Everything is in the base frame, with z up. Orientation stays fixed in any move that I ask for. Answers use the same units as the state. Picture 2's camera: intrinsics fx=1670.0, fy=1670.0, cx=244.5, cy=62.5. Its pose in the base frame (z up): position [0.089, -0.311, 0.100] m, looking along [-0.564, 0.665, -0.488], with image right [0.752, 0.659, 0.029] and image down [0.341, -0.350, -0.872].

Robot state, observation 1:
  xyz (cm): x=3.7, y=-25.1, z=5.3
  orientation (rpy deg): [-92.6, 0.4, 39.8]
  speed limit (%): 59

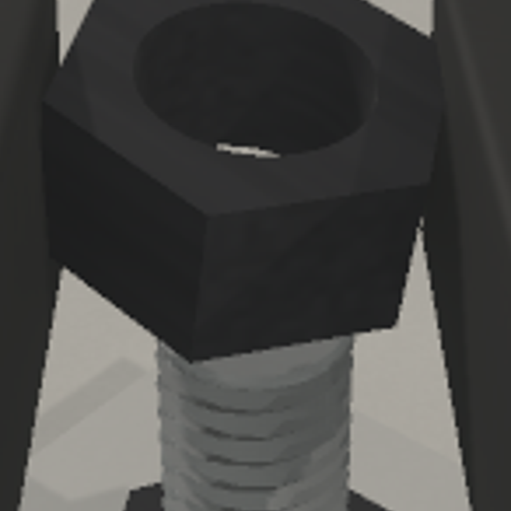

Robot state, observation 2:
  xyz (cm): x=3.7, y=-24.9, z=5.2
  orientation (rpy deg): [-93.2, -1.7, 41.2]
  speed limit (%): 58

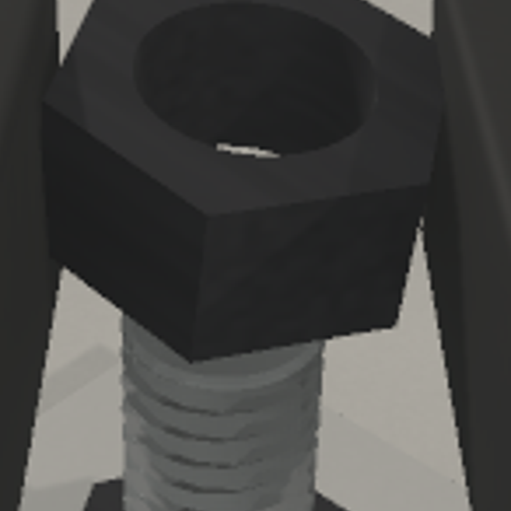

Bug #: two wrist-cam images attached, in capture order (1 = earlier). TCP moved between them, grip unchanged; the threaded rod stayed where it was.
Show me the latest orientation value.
[-93.2, -1.7, 41.2]
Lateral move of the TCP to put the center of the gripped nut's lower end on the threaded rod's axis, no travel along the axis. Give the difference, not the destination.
x=-0.1, y=0.0, z=0.0
